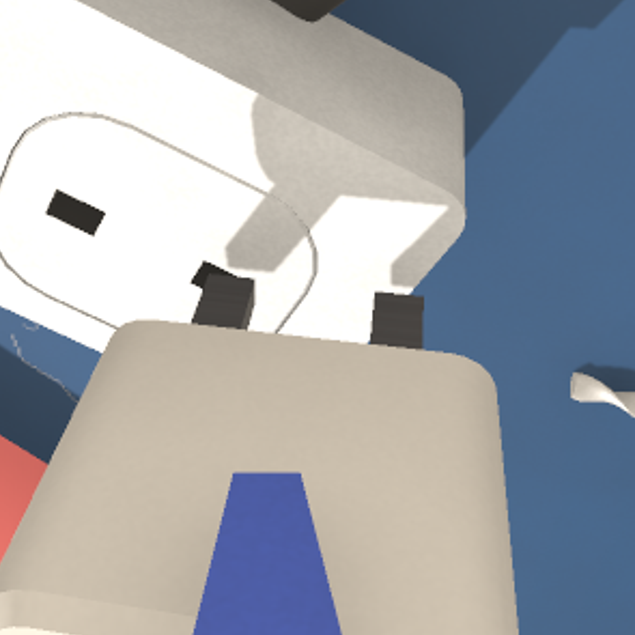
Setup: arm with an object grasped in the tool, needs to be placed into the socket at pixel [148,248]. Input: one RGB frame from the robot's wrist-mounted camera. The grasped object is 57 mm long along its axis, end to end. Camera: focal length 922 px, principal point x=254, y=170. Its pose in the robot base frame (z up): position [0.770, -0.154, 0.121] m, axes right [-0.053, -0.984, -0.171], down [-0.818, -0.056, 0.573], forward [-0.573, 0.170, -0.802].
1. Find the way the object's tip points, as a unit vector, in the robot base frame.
[-0.13, 0.01, -0.99]
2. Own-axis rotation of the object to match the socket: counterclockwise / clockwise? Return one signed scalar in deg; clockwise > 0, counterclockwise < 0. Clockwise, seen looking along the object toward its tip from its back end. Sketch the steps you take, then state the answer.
Across its tip, its midline runs from x=209, y=283 to x=422, y=306
Matched to the socket, that would run from x=220, y=245 to x=406, y=343
So it's rolled about 27° counterclockwise
Answer: 27
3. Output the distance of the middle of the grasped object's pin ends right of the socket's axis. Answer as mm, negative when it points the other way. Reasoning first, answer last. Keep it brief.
Tip at x=314, y=295, socket at x=148, y=248
Gap along the axis ≈ 2.5 mm
Pushed straight in, it lands at x=316, y=282
Its miss has a component of 170.6 px right
Scale that way ≈ 7.37 px/mm
Offset = 170.6 / 7.37 = 23.1 mm
Answer: 23.1
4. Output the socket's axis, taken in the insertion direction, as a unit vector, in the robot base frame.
[0.00, 0.00, -1.00]
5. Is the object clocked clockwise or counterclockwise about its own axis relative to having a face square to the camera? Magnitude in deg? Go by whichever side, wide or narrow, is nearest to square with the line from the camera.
6° counterclockwise
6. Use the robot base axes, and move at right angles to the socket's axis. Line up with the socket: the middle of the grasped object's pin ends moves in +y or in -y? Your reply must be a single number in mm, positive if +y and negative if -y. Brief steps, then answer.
Move right ≈ -23.2 mm, along [-0.27, -0.96, 0.00]
Move away from the camera ≈ 2.6 mm, along [-0.96, 0.27, 0.00]
y: -23.2 × -0.96 + 2.6 × 0.27 = 23.0 mm
Answer: 23.0
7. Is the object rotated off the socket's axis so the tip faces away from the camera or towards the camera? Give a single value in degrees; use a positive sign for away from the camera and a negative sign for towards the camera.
7
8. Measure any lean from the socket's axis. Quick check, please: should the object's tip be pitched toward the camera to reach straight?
Yes
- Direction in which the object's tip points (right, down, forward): [0.17, -0.46, 0.87]
